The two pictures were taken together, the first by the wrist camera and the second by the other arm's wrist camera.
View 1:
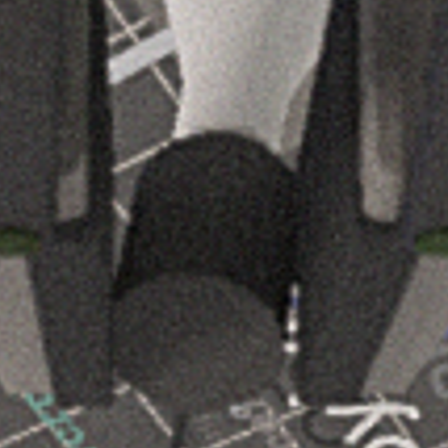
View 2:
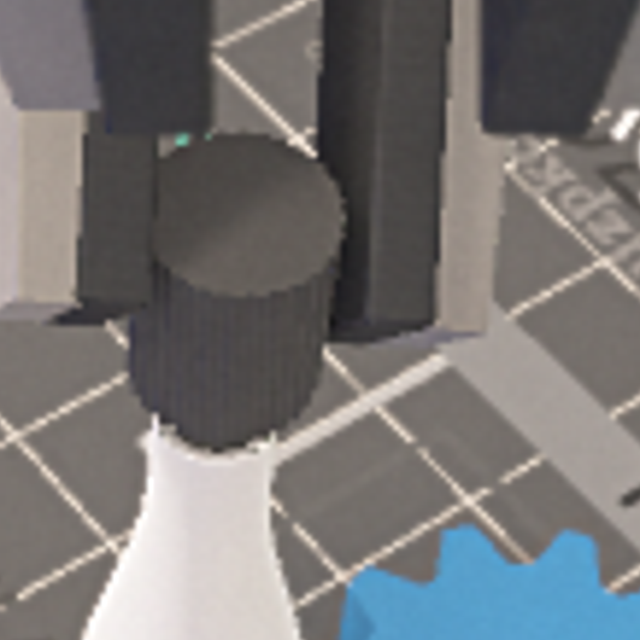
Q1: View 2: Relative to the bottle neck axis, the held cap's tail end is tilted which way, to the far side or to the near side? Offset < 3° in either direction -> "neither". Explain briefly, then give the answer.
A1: Leading end at (223, 363)
20 mm back along its center line: (240, 219)
If it were straight, that would be at (237, 205)
The difference has a component of 13.3 px to the near side
At about 9.51 px/mm, that's 13.3 / 9.51 = 1.4 mm
Its tail end leans asin(1.4 / 20) = 4° that way, so its leading end points to the far side
Answer: Near side
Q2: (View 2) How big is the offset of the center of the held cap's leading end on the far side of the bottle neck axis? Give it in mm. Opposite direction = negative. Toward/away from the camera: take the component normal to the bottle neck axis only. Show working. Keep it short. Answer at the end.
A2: View 2: leading end at (223, 363), bottle neck at (215, 411)
View 1: leading end at (218, 202), bottle neck at (222, 168)
Let g be the gap along the axis, d the offset away from view 2's camera, and s the offset to the right in view 2
s ≈ 0.2 mm
In view 2 it looks 4.1 mm out along the axis: 0.61 g + 0.79 d = 4.1
In view 1 it looks 3.2 mm out along the axis: 0.53 g - 0.85 d = 3.2
Solving: g = 6.4 mm, d = 0.2 mm
Answer: 0.2
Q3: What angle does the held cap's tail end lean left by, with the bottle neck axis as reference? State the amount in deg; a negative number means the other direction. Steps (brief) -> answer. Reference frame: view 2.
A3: Leading end at (223, 363)
20 mm back along its center line: (240, 219)
If it were straight, that would be at (237, 205)
The difference has a component of 3.4 px right
At about 12.78 px/mm, that's 3.4 / 12.78 = 0.3 mm
Its tail end leans asin(0.3 / 20) = 1° that way, so its leading end points left
Answer: -1
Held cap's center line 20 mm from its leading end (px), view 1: (195, 339)
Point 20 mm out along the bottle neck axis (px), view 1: (200, 285)
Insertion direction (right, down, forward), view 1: [0.13, -0.70, 0.70]
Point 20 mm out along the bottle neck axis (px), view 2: (229, 260)
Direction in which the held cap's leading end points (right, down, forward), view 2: [-0.07, 0.54, 0.84]
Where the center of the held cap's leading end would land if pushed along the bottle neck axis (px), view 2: (218, 409)
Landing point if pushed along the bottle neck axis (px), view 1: (224, 167)
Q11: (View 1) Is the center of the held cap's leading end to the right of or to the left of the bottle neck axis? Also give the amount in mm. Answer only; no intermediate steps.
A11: Right, 0.2 mm
